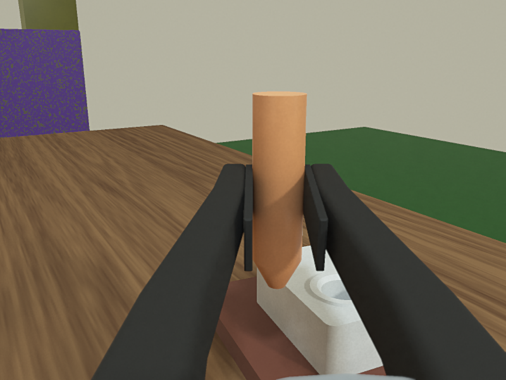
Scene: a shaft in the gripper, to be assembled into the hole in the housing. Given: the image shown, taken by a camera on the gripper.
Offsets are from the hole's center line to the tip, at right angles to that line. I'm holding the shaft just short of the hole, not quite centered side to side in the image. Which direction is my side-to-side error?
Leftward.
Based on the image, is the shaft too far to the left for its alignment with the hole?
Yes
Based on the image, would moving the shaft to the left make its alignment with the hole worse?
Yes
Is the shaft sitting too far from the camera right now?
No
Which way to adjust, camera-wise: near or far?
Far.
